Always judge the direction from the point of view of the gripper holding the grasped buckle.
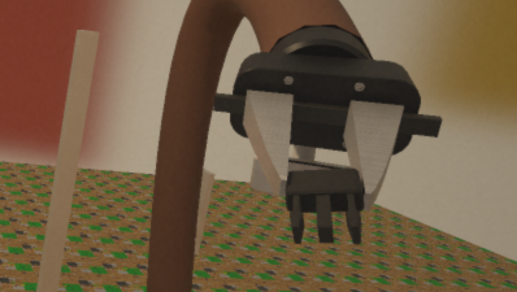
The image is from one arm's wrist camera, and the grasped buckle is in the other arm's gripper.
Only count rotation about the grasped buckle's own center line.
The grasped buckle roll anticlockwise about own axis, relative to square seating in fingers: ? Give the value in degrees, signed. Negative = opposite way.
-14

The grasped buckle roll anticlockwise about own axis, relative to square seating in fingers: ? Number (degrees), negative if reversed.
-14
